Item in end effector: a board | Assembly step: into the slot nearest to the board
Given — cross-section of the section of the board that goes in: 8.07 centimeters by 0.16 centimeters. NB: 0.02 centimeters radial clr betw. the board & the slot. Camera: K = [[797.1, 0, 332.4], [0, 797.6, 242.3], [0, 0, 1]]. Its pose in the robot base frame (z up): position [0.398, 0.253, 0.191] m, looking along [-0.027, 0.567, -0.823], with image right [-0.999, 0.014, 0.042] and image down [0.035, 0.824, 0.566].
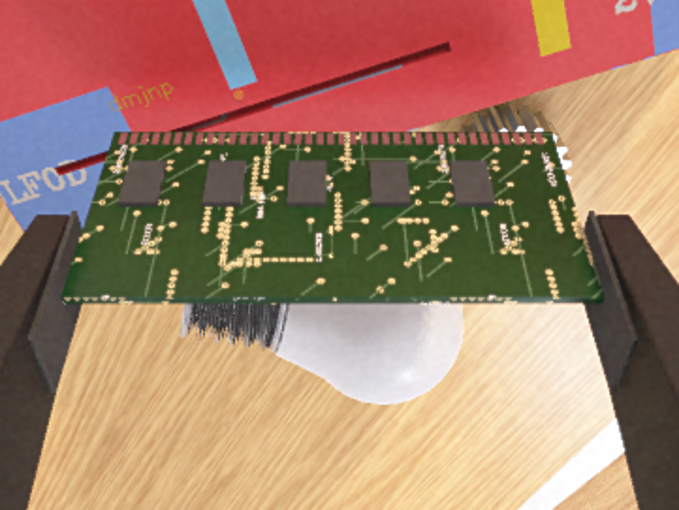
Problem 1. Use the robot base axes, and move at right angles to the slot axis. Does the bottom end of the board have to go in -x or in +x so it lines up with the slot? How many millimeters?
16.4 mm +x

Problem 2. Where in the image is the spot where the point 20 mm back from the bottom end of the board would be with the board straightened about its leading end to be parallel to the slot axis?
(337, 189)

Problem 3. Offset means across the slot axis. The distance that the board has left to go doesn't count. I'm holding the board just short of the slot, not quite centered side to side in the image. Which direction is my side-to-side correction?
Leftward.

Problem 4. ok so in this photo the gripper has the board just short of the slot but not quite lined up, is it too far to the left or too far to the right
too far to the right

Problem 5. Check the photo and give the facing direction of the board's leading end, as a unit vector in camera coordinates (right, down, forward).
[0.00, -0.70, 0.71]

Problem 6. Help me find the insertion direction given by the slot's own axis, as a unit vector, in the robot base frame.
[0.00, 0.00, -1.00]

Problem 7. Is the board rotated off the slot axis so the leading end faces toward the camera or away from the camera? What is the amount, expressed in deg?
10.1° toward

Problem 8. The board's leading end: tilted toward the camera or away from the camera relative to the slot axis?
Toward

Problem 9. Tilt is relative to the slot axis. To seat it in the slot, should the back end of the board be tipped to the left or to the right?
right

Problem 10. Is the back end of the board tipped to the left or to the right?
left

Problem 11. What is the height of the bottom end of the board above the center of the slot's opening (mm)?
8.7

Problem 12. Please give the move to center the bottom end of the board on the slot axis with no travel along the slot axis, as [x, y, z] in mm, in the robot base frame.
[16.4, -1.1, 0.0]

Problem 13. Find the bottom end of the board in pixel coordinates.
(332, 134)

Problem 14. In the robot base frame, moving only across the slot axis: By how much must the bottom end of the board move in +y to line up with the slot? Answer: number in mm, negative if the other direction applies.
-1.1

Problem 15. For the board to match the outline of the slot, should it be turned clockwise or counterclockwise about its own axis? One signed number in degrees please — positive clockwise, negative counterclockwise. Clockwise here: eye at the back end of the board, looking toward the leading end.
-17.6

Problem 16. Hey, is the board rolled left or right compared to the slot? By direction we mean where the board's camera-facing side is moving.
Right

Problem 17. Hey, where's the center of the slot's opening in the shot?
(245, 111)

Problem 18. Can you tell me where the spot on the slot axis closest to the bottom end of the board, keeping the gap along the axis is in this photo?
(243, 131)
